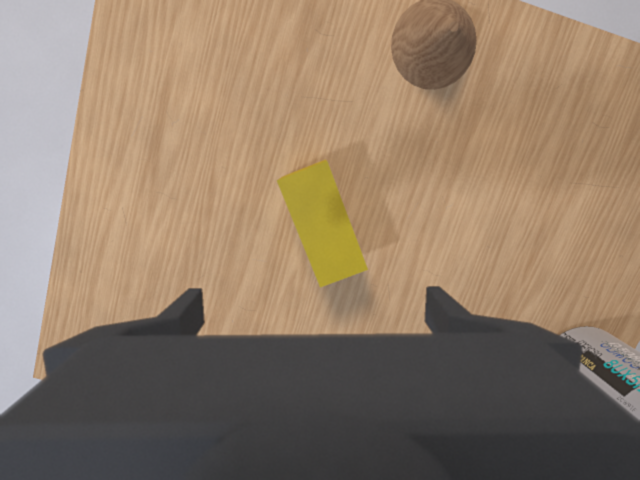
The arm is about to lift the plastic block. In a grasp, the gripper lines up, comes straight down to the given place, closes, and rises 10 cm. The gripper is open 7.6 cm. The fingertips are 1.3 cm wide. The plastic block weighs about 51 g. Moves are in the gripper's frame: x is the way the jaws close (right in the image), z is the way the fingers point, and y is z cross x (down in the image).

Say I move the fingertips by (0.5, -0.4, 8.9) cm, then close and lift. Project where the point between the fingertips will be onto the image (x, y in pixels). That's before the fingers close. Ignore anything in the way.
(323, 239)

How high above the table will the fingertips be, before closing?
2.0 cm

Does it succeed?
Yes.
